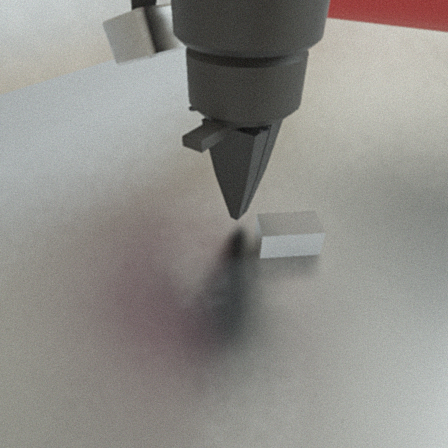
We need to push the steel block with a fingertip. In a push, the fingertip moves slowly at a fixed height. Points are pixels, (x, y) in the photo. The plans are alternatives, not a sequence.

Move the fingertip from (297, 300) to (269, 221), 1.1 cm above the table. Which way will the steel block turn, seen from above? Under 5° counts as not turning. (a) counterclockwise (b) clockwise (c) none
b

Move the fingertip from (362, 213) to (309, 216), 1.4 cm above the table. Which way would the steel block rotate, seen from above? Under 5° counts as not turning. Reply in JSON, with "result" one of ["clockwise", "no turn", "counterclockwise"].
{"result": "counterclockwise"}

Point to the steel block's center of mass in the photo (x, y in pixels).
(288, 234)

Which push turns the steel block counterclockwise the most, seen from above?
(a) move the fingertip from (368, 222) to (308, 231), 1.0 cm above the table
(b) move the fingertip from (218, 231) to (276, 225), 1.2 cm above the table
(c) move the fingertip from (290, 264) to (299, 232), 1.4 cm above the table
(c)

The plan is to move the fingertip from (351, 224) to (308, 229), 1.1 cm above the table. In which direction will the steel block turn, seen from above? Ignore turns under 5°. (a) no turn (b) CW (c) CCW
a

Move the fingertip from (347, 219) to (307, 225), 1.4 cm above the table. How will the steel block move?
It slides along with almost no turn.
